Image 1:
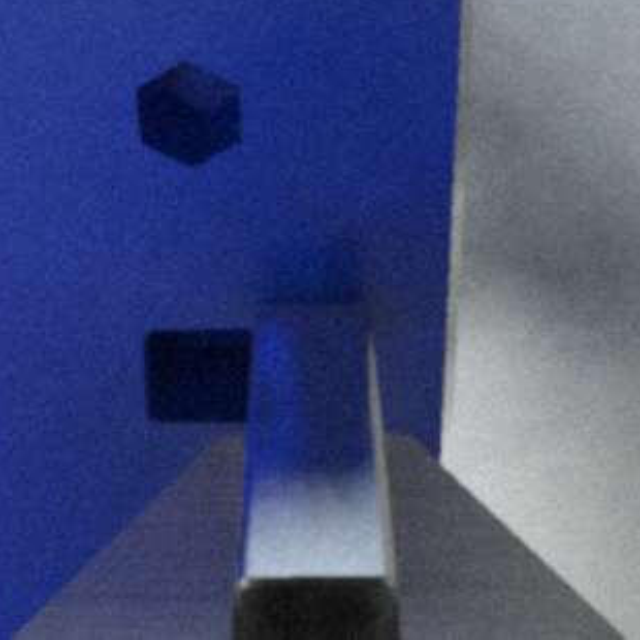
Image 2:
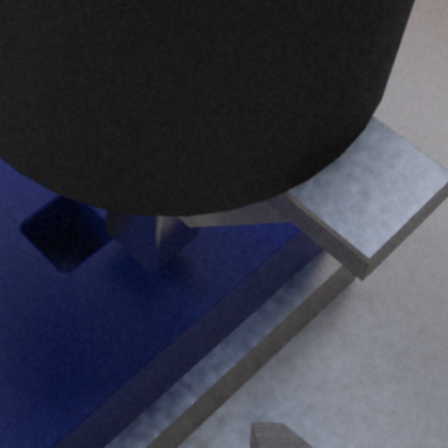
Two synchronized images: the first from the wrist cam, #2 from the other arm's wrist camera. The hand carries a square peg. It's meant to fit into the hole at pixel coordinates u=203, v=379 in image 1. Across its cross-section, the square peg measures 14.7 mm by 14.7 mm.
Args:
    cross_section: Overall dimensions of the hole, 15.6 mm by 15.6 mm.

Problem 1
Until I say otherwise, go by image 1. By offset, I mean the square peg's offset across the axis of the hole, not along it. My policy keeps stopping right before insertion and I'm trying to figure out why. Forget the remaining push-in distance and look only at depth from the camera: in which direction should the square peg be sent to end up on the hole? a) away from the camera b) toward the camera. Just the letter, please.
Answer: a
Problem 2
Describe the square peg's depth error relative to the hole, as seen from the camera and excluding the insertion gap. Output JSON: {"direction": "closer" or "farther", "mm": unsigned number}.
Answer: {"direction": "closer", "mm": 11}
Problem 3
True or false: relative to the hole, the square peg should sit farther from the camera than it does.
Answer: True
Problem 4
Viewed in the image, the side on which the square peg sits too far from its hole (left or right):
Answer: Right
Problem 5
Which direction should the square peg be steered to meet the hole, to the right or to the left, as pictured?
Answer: It should be steered to the left.
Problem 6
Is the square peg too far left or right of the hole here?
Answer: right
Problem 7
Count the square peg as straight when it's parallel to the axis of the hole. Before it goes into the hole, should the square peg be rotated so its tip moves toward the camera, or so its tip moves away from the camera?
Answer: It should be rotated so its tip moves away from the camera.
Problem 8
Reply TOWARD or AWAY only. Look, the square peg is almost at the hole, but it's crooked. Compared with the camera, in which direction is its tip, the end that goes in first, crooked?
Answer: TOWARD
